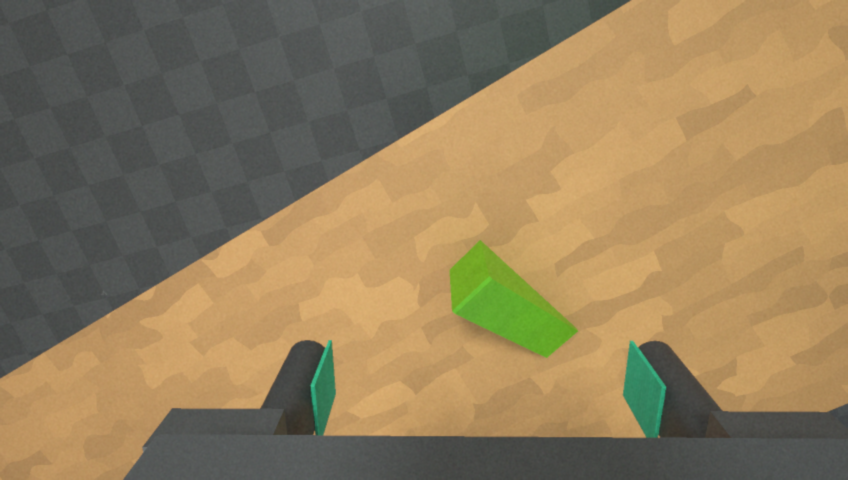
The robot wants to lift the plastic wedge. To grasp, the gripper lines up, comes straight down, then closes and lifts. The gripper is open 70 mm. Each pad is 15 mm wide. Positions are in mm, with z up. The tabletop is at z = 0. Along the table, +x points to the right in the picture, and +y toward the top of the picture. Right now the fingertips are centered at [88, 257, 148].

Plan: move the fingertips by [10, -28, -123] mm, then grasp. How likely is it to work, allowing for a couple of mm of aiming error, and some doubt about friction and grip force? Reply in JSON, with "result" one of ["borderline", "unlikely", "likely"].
{"result": "borderline"}

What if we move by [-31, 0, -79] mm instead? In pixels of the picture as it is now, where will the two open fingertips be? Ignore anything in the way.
[292, 253] and [473, 253]

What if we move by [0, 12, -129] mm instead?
[383, 193] and [533, 192]
